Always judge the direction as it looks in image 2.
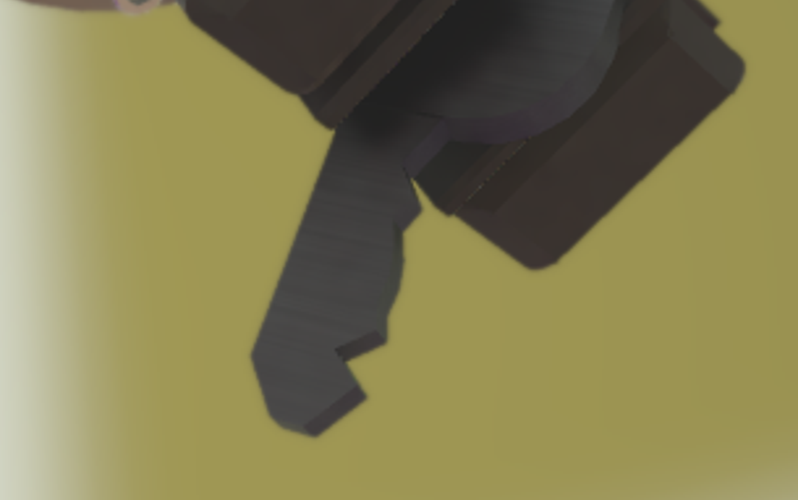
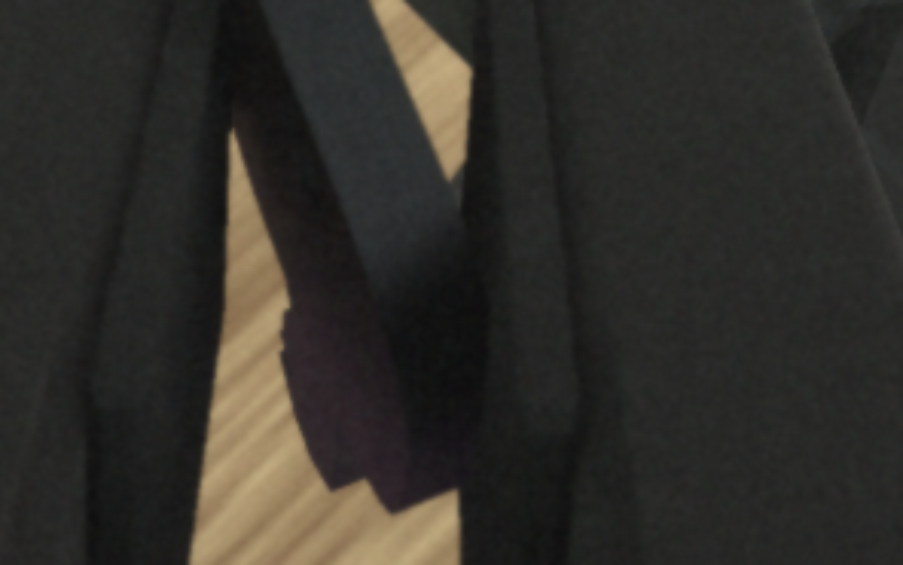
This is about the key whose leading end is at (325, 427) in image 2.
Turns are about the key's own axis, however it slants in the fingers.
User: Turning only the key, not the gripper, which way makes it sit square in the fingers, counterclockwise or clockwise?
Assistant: Clockwise
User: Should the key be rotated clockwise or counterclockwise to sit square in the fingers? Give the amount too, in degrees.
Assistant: Clockwise, 24.3°
